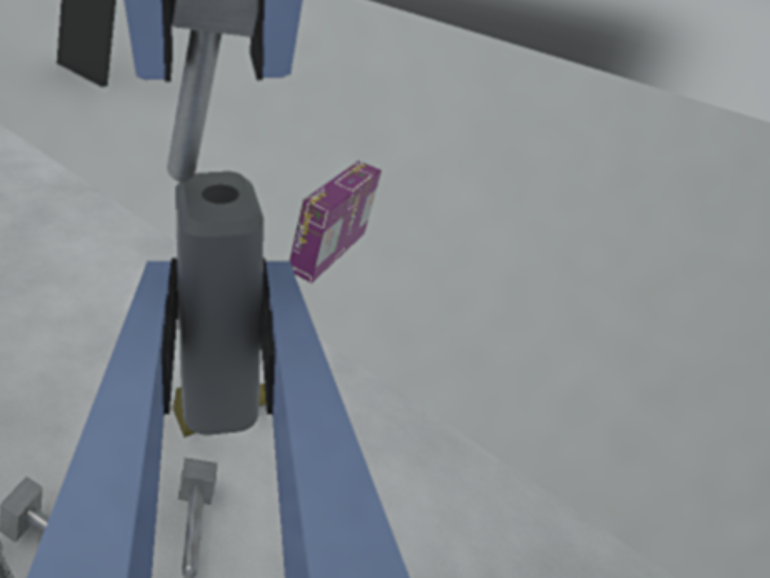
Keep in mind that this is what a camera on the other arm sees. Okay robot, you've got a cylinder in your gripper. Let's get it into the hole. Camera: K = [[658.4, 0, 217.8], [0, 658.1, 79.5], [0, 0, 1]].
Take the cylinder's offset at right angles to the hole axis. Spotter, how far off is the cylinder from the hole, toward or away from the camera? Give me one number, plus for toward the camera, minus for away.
-4.6 mm
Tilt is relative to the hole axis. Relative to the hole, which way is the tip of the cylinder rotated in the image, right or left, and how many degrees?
Left, 10 degrees
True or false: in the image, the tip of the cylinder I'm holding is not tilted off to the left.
False
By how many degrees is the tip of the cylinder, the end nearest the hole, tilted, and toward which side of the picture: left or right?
10° to the left
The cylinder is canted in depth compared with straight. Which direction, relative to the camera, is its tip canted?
Away from the camera
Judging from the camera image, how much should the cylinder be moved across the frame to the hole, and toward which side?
9.3 mm toward the right
